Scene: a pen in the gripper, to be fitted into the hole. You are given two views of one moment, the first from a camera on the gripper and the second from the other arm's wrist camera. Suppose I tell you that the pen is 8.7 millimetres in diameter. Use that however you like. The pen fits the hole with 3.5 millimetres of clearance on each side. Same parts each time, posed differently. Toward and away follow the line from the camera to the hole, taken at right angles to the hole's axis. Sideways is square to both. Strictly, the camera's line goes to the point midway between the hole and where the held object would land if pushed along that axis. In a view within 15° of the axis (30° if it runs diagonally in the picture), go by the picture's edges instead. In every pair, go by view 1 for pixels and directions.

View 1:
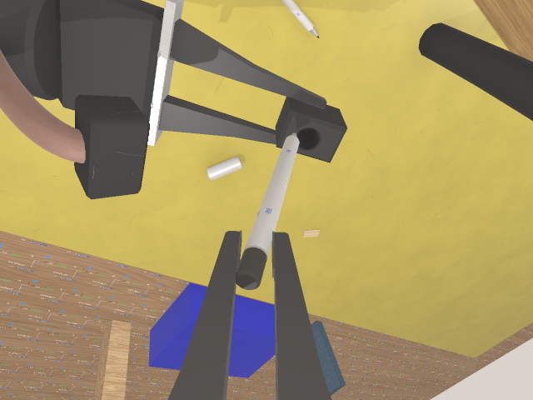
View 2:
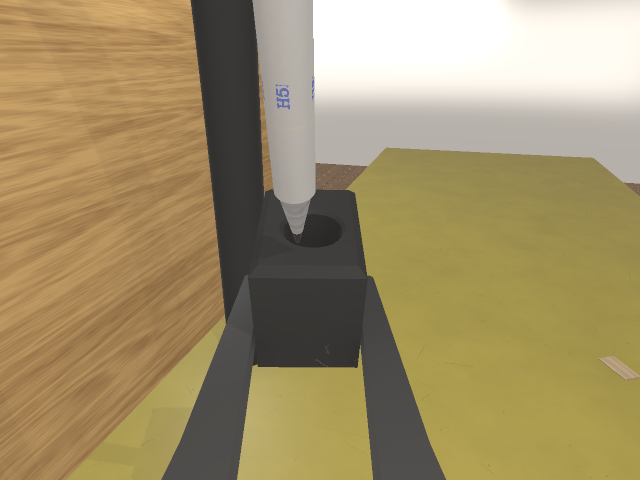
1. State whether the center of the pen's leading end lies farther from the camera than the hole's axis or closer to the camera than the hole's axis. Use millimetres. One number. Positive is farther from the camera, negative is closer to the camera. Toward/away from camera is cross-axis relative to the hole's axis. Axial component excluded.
-8
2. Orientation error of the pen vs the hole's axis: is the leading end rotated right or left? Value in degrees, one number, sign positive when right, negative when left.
9
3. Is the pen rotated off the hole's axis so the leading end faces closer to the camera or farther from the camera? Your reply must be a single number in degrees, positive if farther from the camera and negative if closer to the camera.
7
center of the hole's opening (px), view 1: [307, 139]
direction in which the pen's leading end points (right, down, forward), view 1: [0.19, -0.52, 0.83]
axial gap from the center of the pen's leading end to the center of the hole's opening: 3 mm

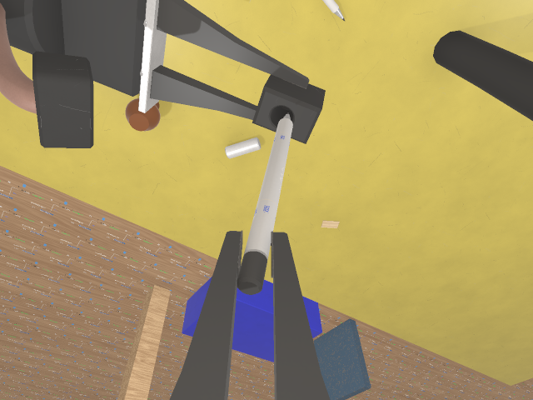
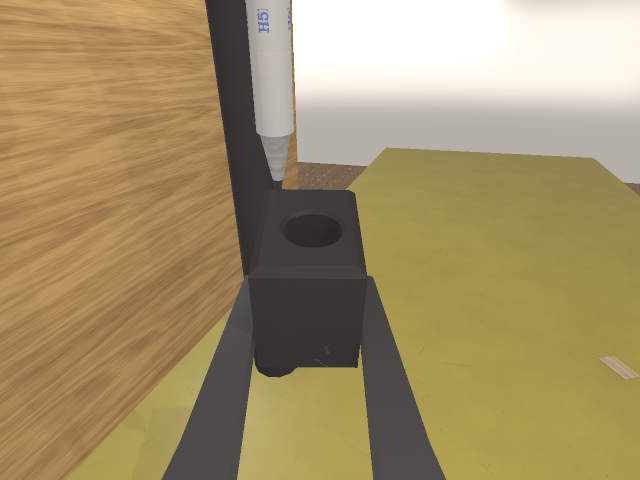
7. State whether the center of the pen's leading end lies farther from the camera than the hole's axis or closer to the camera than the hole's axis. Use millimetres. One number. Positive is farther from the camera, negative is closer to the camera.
-9
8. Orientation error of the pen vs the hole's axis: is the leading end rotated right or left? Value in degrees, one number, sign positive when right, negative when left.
-3
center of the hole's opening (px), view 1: [281, 117]
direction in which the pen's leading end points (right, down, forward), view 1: [0.14, -0.62, 0.77]
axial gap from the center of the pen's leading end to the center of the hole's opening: 8 mm

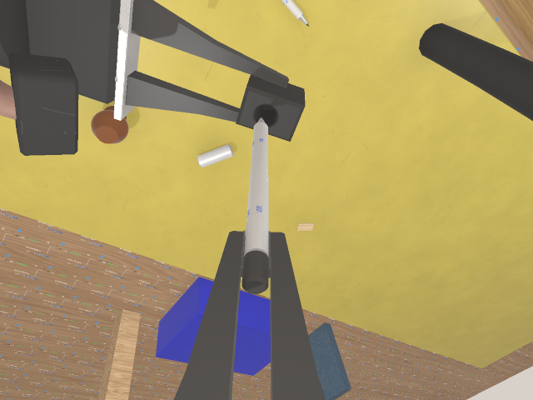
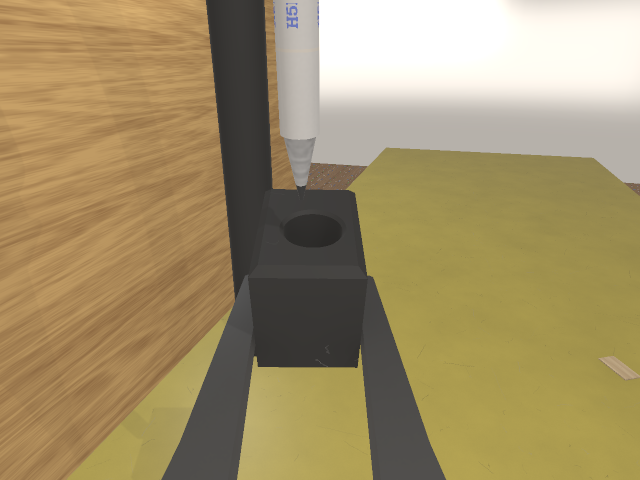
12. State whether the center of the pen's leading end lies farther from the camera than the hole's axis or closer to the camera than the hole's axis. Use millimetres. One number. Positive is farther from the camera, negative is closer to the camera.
-3
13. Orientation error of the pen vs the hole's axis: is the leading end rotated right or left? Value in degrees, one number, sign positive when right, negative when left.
-4
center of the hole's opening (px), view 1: [265, 116]
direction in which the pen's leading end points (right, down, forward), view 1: [0.00, -0.60, 0.80]
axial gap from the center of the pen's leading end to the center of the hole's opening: 10 mm

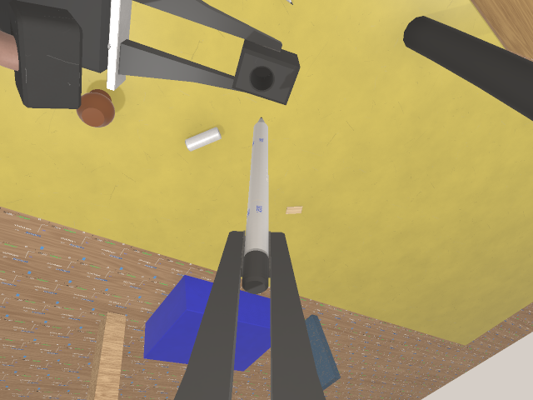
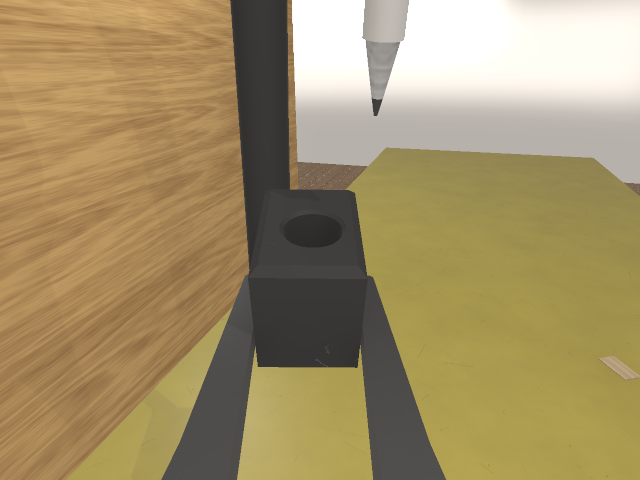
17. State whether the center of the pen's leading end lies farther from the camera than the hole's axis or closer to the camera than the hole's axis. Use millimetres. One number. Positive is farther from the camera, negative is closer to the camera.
15
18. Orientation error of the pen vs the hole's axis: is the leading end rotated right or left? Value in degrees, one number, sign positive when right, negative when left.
0
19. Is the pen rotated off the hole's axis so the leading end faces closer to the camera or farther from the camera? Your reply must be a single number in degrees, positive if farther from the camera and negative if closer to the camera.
0
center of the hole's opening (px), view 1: [261, 79]
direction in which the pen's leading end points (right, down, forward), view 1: [0.00, -0.60, 0.80]
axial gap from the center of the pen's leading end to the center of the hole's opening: 28 mm

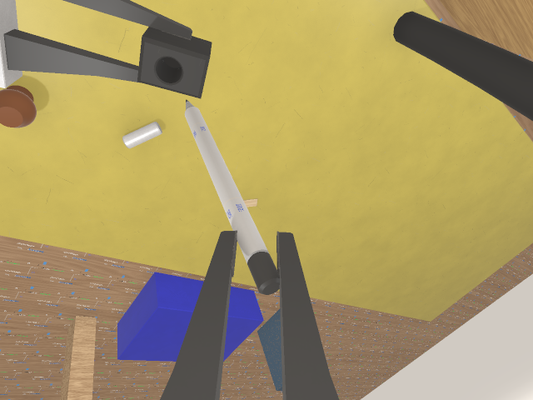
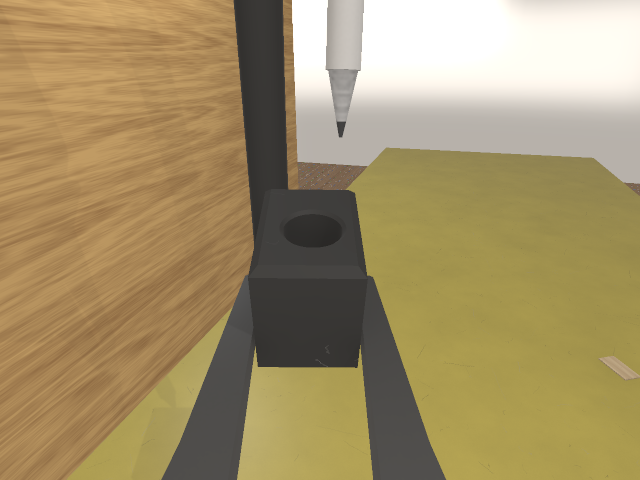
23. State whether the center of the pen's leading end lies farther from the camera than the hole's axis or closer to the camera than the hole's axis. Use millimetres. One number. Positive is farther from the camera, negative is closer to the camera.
5
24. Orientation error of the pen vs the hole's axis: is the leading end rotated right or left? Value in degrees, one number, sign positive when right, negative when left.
-17
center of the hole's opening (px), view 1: [168, 71]
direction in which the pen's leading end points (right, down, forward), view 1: [-0.36, -0.66, 0.66]
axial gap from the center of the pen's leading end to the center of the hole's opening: 19 mm
